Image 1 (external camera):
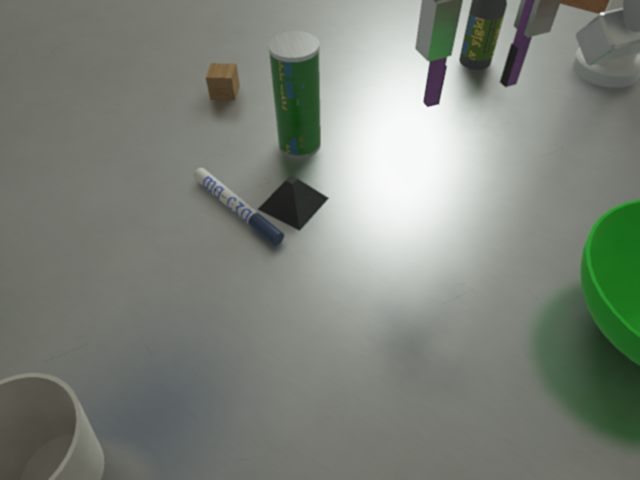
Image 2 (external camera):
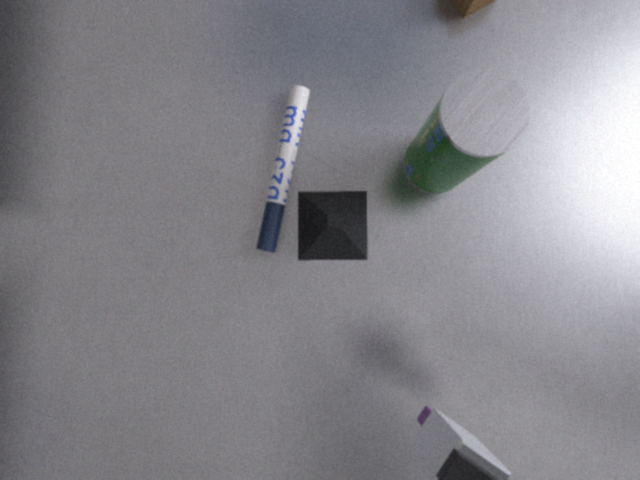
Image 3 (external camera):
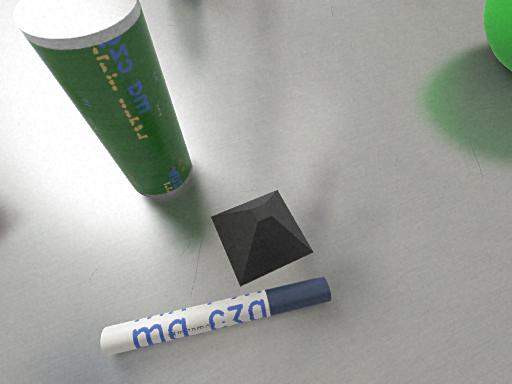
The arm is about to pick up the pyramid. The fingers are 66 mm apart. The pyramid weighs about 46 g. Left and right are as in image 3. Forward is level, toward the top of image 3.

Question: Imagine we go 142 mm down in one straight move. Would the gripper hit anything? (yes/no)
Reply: no
